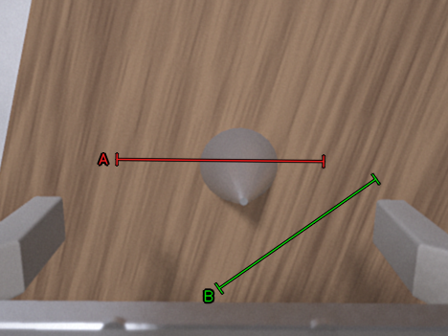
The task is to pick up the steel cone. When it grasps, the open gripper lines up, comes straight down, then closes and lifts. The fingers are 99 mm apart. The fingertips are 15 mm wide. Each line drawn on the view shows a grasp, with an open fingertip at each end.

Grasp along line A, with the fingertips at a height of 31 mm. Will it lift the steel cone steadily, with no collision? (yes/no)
no
